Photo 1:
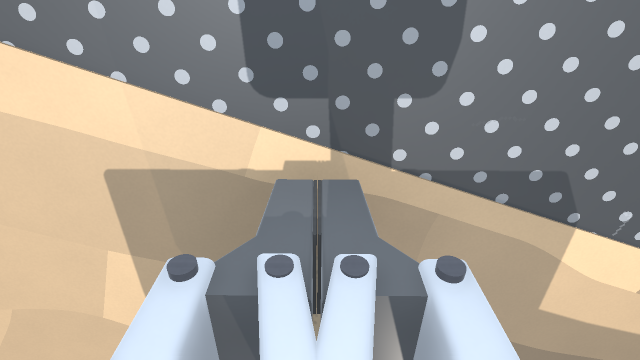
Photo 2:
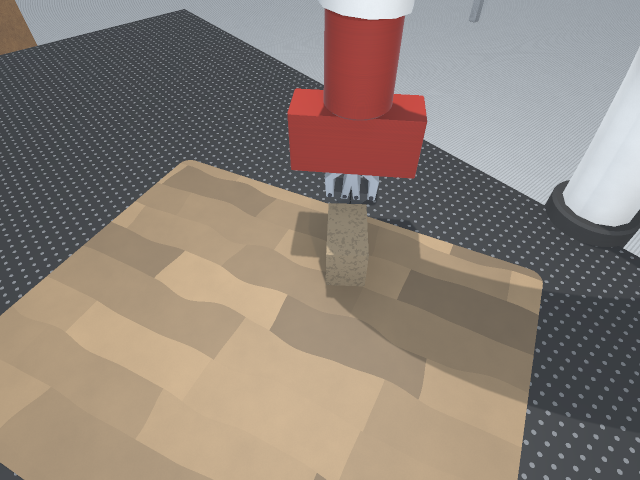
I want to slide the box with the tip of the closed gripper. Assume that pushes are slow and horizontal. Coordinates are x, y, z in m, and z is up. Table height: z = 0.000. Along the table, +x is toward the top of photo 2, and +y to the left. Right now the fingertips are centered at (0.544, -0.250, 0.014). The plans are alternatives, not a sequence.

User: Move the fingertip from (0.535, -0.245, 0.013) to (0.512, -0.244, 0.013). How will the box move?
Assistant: It slides along with almost no turn.

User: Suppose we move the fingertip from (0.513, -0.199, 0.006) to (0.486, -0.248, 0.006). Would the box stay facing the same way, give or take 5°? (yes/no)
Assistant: no

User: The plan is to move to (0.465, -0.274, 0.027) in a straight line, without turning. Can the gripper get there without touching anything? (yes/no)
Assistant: no

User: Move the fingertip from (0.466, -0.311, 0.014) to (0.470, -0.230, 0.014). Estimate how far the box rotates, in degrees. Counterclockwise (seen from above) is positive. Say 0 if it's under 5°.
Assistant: -56

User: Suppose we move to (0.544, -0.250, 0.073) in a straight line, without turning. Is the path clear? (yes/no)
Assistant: yes

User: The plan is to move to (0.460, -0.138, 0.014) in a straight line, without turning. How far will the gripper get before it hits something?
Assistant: About 0.015 m
